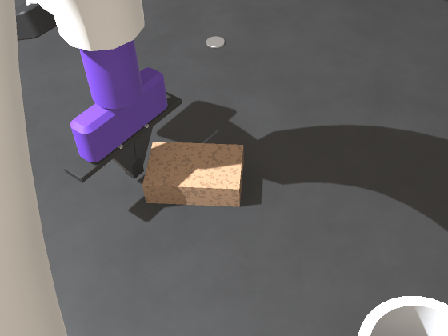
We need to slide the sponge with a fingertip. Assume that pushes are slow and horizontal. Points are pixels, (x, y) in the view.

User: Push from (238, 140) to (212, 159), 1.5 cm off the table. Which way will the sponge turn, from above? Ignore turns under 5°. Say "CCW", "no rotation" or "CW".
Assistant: CW
